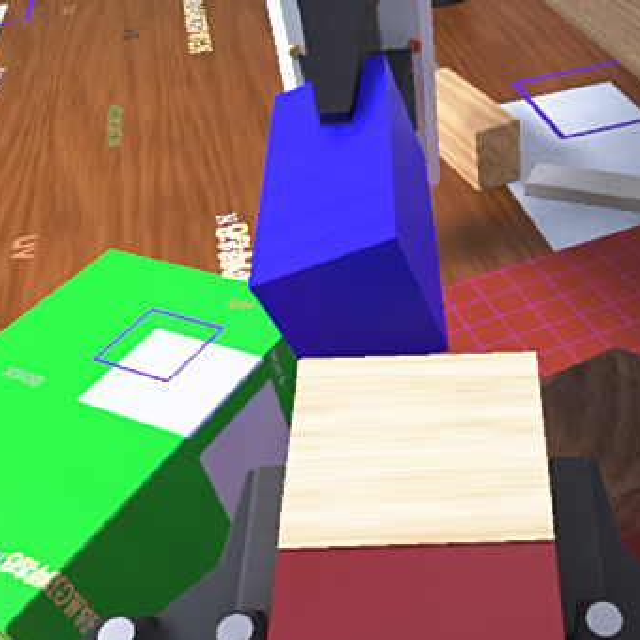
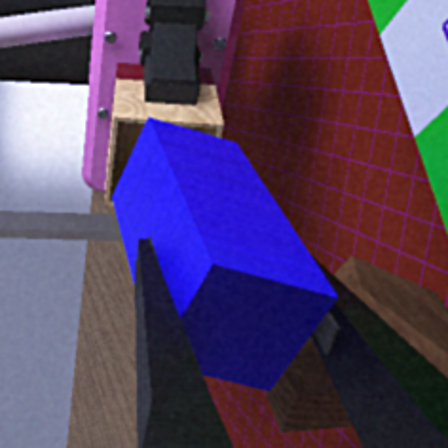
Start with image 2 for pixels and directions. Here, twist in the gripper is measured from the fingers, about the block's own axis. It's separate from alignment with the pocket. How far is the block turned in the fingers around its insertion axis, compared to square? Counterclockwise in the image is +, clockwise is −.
-17°
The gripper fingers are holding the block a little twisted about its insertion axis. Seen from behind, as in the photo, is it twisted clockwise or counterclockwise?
Clockwise
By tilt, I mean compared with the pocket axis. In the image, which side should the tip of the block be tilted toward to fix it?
Right
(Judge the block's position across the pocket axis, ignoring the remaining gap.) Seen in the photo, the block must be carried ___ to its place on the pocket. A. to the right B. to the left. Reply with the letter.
B
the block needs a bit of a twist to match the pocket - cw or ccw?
ccw
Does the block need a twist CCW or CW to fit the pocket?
It needs a 17° twist CCW.
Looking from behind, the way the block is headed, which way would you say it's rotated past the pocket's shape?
Clockwise.
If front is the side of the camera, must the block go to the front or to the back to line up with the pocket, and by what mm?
To the back, 12.3 mm.
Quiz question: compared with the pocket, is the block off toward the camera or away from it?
Toward it
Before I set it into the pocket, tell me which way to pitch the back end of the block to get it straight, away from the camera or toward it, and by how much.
Away from the camera by 2°
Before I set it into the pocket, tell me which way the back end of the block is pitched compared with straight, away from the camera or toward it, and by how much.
Toward the camera by 2°
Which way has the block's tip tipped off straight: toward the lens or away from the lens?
Away from the lens, by 2°.
